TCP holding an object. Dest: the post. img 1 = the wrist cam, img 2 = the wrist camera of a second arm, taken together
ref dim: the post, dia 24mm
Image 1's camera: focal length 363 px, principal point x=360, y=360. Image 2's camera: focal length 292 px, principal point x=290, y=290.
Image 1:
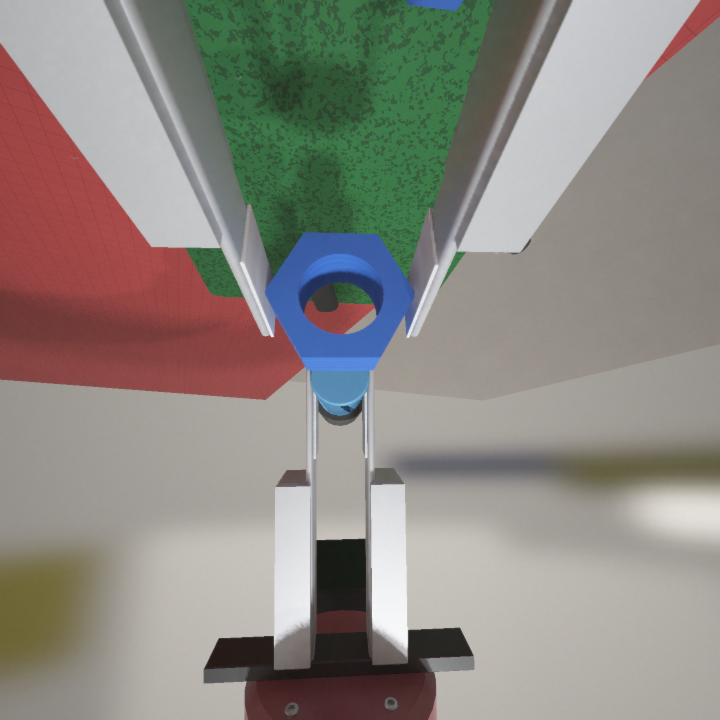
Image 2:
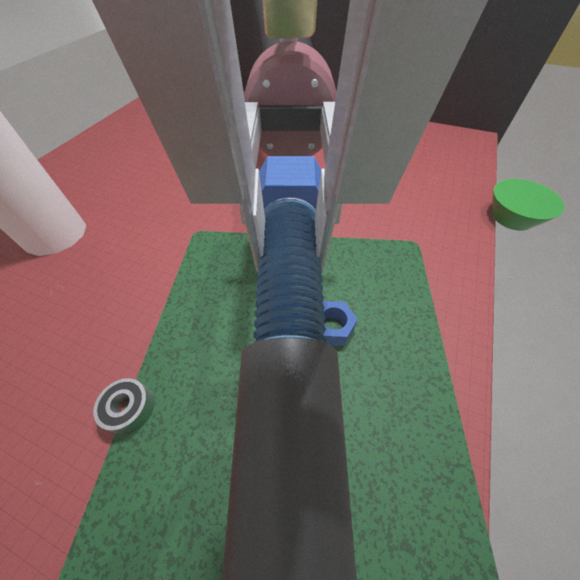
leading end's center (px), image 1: x=340, y=315
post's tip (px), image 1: x=339, y=375
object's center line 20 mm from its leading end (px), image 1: x=341, y=293
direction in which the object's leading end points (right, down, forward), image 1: [-0.06, 0.21, 0.98]
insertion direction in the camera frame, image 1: [-0.05, 0.21, 0.98]
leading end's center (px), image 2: x=290, y=216
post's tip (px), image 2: x=289, y=218
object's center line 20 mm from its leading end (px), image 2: x=290, y=188
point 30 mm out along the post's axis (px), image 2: x=289, y=171
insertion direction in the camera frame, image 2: [0.00, 0.86, -0.51]
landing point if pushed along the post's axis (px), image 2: x=290, y=245
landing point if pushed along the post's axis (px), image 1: x=340, y=331

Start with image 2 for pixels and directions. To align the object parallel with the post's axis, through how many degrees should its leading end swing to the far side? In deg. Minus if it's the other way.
-0.4

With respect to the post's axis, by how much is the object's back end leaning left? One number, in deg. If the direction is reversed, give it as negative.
-0.7

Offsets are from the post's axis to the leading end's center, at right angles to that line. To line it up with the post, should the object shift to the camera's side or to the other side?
the camera's side

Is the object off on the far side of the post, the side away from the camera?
Yes

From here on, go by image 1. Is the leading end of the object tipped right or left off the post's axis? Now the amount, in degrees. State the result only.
left, 0.7°

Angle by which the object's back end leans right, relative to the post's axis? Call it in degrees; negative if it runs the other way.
0.7
